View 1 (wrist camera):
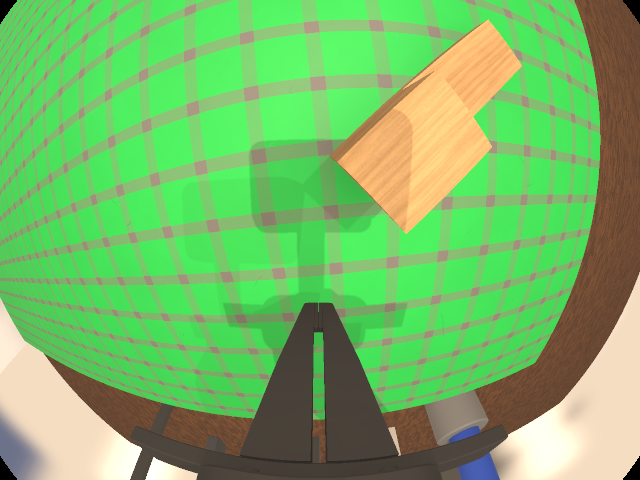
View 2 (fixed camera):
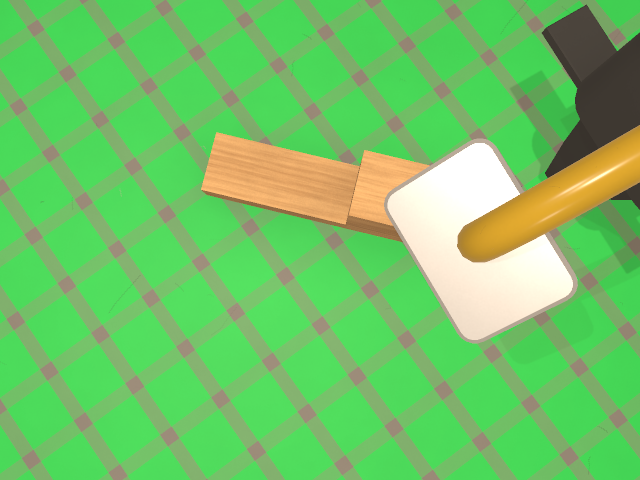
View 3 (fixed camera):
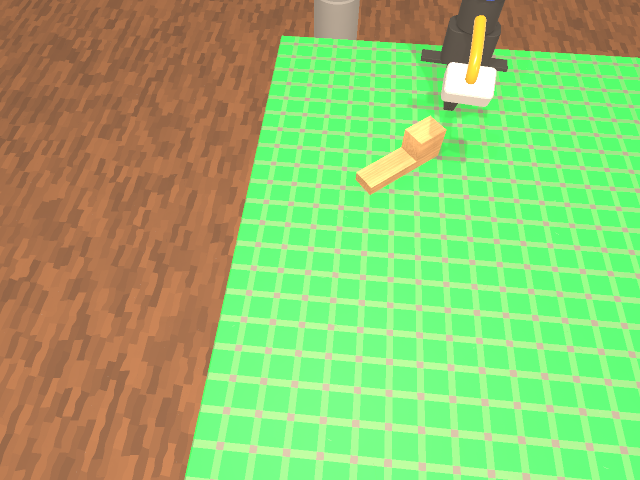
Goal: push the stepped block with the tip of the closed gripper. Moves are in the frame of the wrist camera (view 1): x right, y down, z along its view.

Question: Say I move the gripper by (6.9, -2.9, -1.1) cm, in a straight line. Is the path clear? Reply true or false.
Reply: true
